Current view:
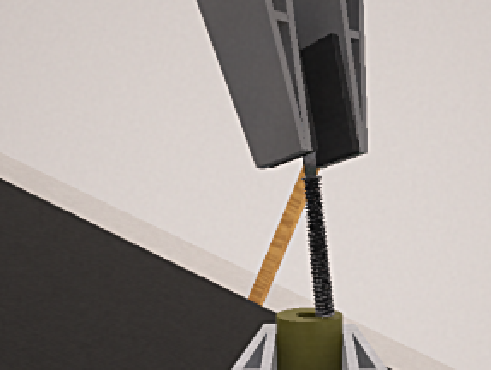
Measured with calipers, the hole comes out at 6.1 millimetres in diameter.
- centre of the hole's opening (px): (309, 314)
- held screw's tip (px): (325, 315)
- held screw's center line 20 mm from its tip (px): (316, 233)
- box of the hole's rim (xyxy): [297, 311, 321, 317]
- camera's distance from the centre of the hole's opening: 15.7 cm
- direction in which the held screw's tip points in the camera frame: [0.10, 0.98, 0.15]

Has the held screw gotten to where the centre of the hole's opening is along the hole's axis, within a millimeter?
yes
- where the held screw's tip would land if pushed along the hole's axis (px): (325, 317)
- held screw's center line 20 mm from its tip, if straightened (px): (325, 233)
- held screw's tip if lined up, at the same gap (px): (309, 313)

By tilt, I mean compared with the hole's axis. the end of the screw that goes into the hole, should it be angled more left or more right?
left

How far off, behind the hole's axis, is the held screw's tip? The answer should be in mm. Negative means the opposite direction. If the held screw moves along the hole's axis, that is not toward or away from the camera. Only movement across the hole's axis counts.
-3
